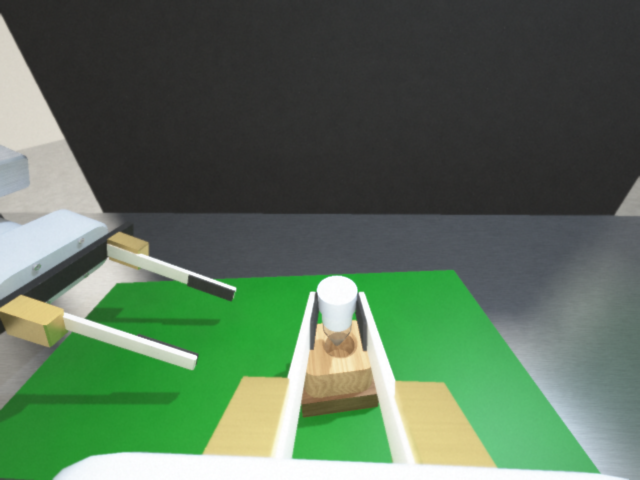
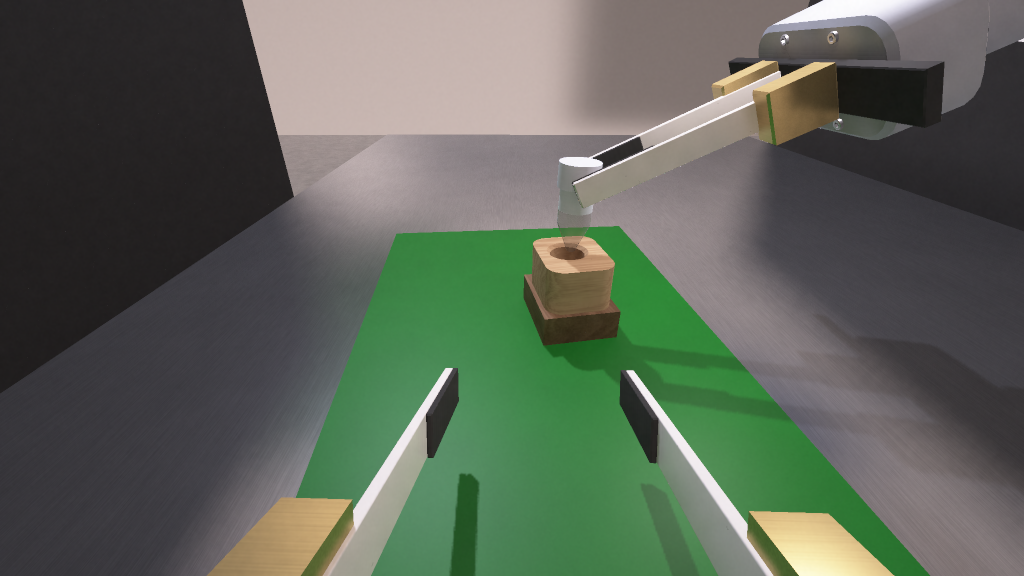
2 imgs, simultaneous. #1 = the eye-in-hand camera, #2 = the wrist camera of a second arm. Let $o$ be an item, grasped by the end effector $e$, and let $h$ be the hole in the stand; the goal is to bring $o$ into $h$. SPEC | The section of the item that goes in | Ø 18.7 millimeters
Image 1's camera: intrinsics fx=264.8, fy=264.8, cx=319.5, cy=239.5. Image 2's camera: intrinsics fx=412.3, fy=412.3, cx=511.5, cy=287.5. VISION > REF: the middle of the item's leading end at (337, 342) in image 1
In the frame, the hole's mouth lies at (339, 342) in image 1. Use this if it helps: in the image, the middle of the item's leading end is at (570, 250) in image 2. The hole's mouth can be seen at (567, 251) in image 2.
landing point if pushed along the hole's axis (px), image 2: (570, 252)
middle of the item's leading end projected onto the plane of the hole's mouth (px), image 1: (337, 344)

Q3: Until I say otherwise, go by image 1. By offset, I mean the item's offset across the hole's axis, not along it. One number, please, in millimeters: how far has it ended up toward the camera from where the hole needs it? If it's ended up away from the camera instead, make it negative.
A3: +1 mm

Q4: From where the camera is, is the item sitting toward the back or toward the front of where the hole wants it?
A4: front
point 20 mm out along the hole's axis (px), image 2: (569, 218)
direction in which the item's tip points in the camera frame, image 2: [-0.04, 0.86, 0.50]
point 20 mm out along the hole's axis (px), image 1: (340, 322)
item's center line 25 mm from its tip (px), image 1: (337, 318)

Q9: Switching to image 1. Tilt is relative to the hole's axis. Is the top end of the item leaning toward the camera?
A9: Yes

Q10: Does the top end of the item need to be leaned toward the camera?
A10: No

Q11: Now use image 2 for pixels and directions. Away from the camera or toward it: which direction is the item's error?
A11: Toward the camera.
